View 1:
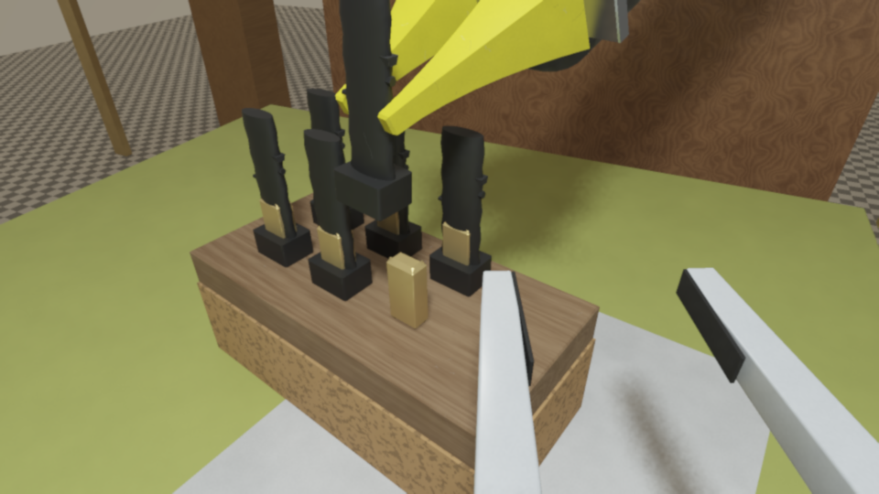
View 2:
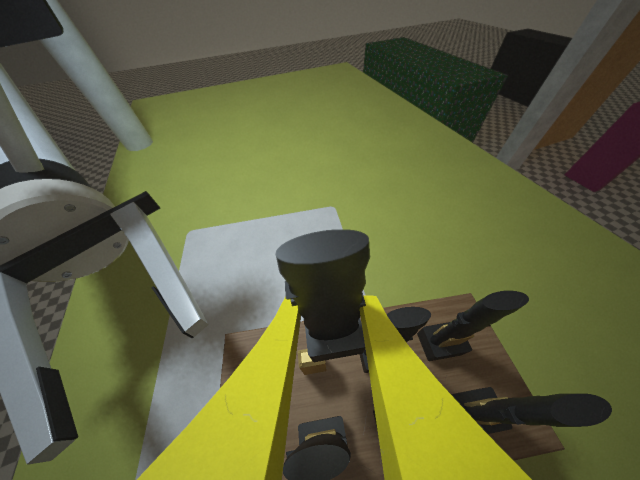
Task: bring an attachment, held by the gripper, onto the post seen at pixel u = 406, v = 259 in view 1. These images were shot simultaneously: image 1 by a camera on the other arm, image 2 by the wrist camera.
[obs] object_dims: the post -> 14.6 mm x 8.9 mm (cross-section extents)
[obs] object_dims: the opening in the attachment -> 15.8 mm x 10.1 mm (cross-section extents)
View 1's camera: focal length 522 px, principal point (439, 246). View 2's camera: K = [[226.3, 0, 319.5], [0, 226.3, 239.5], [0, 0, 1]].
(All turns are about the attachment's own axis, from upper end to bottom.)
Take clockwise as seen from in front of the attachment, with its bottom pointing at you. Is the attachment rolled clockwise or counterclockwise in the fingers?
clockwise

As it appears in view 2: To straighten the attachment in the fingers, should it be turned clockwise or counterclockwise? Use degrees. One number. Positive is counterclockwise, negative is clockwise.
-9

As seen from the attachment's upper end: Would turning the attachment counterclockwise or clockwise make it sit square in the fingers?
clockwise

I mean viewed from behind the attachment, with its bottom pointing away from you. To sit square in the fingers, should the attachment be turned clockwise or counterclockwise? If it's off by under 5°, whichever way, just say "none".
clockwise
